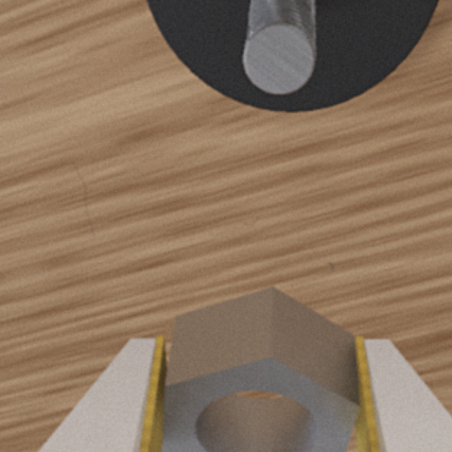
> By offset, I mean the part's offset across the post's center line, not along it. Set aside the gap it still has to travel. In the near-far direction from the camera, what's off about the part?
It's too far from the camera.

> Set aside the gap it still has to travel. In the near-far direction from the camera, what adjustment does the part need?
Move it nearer the camera.

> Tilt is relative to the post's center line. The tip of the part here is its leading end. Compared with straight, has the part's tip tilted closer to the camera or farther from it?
Closer to the camera.

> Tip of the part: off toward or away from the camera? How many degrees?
Toward, 6°
